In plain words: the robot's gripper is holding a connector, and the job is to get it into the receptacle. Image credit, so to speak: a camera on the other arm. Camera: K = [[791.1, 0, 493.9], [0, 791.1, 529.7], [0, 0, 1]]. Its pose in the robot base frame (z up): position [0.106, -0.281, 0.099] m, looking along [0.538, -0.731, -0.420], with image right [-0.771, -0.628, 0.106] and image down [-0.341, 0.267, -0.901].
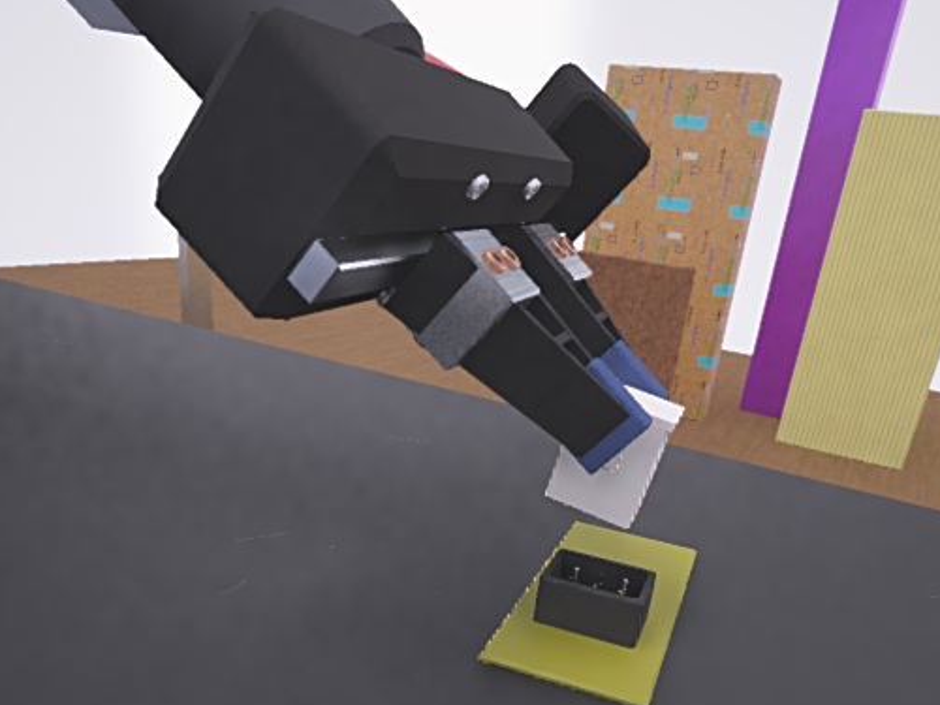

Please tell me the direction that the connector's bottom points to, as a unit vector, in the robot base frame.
[0.16, 0.07, -0.98]
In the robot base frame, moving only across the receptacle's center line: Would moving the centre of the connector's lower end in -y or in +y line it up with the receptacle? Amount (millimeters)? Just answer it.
+y, 5 mm
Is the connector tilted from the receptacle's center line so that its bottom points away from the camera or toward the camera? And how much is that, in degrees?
away, 1 degree
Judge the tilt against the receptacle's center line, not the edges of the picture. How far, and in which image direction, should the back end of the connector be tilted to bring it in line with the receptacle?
10° to the left
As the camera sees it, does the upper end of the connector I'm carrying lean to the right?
Yes
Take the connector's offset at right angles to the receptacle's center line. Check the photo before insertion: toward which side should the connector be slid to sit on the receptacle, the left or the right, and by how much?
The right, 5 mm
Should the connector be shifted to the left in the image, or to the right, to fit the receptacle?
It should be shifted to the right.
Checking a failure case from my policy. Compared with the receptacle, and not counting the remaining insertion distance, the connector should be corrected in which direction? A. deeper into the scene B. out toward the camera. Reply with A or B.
B
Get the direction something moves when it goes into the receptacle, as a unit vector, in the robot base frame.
[0.00, 0.00, -1.00]
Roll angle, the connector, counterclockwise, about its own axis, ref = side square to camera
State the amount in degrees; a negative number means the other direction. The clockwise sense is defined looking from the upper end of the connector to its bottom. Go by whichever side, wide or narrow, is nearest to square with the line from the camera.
-6
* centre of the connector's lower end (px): (592, 502)
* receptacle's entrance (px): (599, 574)
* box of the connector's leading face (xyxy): [543, 477, 639, 531]
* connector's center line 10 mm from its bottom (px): (606, 465)
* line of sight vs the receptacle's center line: 63 degrees
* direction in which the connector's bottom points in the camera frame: [-0.27, 0.85, 0.45]
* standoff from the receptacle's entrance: 14 mm
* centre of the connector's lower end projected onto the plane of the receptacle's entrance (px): (583, 555)
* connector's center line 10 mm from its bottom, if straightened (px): (599, 463)
